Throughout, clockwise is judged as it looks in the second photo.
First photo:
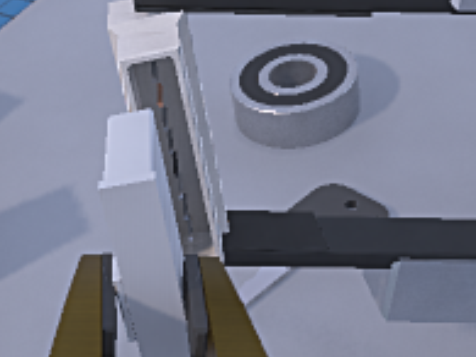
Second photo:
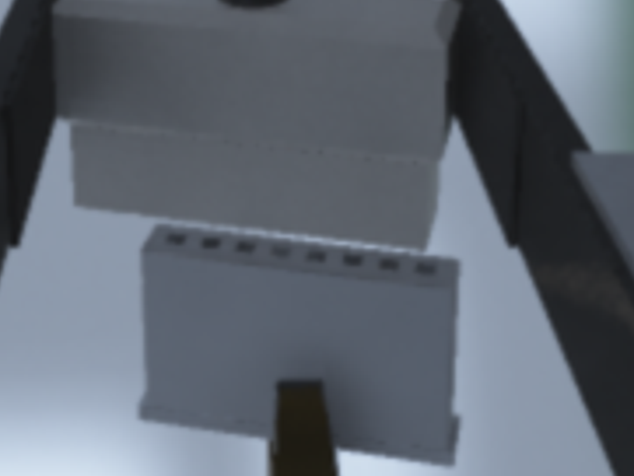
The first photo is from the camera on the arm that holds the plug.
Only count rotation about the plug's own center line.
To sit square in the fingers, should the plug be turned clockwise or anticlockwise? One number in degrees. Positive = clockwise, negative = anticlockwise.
-14

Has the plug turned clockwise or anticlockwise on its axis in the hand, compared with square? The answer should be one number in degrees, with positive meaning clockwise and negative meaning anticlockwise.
14
